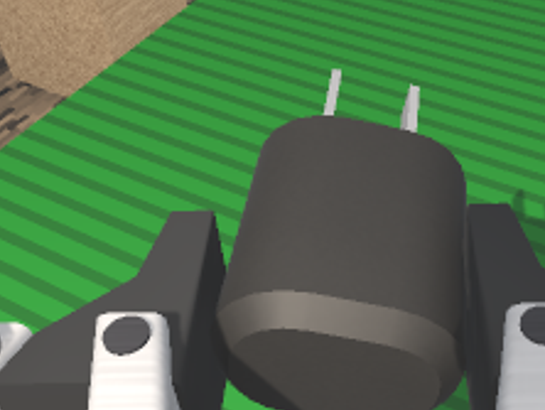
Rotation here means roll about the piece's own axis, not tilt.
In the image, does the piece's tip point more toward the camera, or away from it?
Away

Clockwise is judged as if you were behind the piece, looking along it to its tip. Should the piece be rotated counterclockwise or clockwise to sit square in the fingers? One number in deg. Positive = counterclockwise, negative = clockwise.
+12

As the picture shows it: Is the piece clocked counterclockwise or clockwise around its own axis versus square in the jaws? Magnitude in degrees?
12° clockwise
